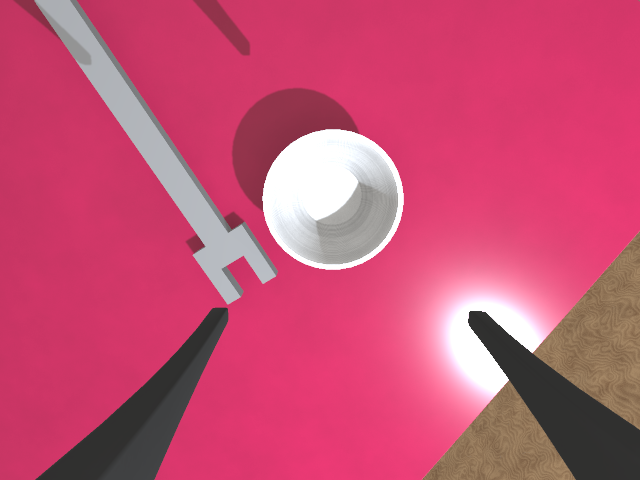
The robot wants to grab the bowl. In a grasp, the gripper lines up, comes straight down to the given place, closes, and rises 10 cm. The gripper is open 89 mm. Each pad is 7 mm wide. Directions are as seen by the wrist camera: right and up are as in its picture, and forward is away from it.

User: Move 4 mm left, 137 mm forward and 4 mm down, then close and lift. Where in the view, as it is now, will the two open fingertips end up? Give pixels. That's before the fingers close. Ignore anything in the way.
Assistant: (266, 284) and (391, 285)

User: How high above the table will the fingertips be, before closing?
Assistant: 27 mm

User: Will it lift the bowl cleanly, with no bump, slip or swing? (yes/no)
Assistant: no
